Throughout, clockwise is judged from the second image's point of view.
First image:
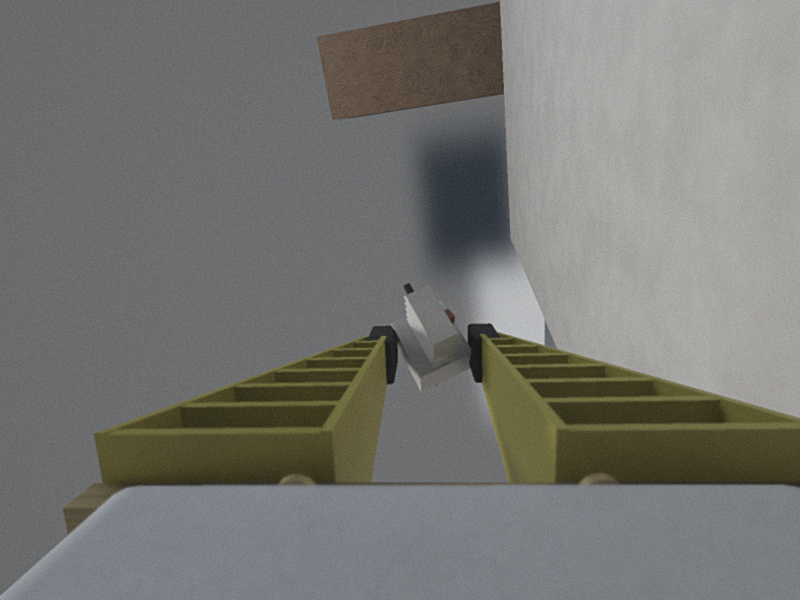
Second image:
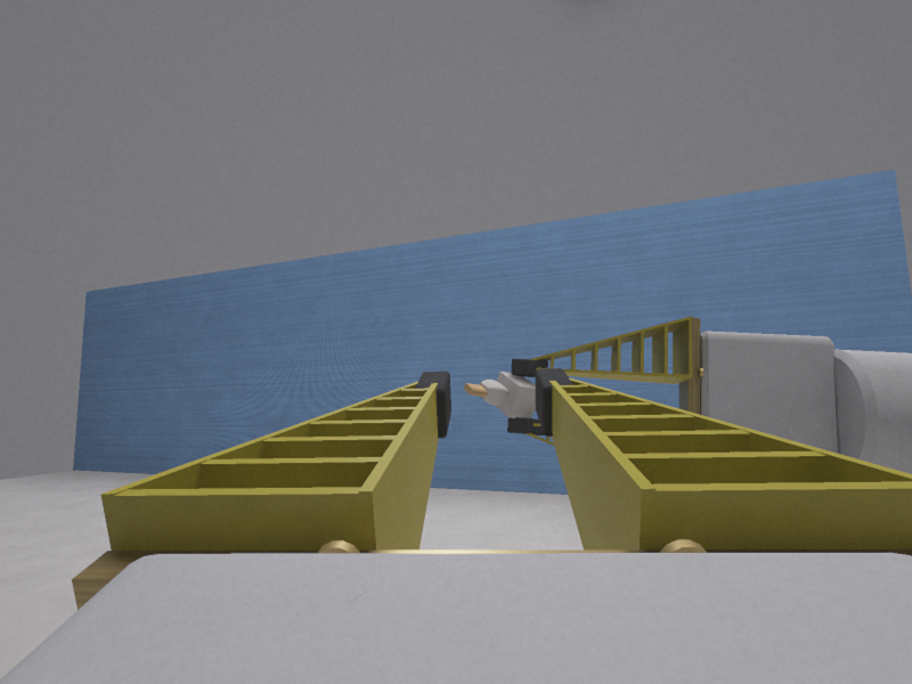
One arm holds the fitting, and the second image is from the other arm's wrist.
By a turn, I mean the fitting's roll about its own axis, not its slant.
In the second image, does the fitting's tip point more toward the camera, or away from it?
toward

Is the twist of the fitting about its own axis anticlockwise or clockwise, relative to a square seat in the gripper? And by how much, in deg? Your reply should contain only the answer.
clockwise, 26 degrees

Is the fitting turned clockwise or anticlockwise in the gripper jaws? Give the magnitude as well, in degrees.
clockwise, 26 degrees
